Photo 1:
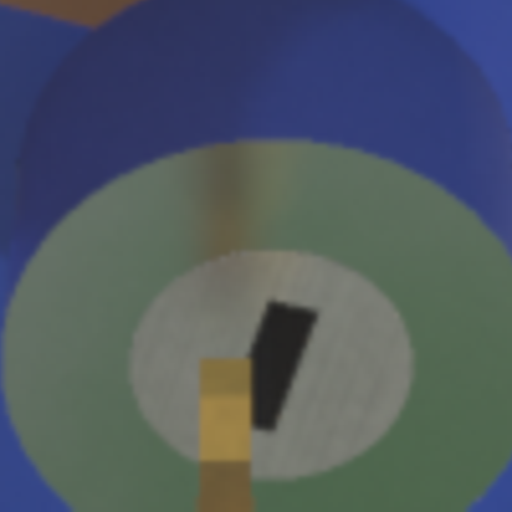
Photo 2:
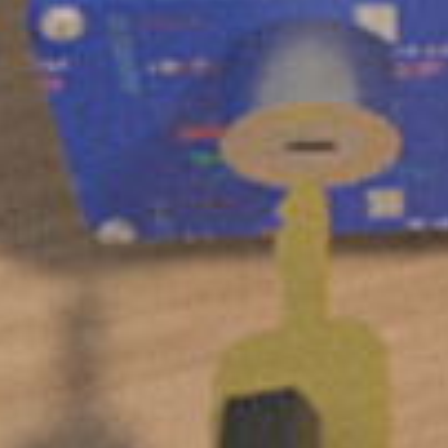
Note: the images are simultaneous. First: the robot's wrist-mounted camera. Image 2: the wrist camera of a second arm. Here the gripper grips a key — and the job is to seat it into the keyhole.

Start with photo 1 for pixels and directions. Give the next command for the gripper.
Twist the key 16.7 degrees clockwise, as seen from its rear end. Move the key 2.1 mm right and 2.2 mm away from the camera. Then push it straight in.
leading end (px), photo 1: [225, 377]
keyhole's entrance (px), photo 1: [271, 365]
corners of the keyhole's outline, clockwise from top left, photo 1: [268, 297], [320, 310], [273, 432], [223, 420]
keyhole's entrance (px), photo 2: [310, 146]
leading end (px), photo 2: [300, 177]
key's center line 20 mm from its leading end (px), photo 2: [300, 315]
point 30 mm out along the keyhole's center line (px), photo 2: [311, 354]
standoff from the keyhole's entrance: 3.4 mm
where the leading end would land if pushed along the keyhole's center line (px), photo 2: [300, 155]
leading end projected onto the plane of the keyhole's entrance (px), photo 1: [225, 326]

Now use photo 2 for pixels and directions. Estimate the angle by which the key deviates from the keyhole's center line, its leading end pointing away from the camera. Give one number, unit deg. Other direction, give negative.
0.0

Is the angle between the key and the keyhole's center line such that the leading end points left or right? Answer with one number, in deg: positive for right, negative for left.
0.0
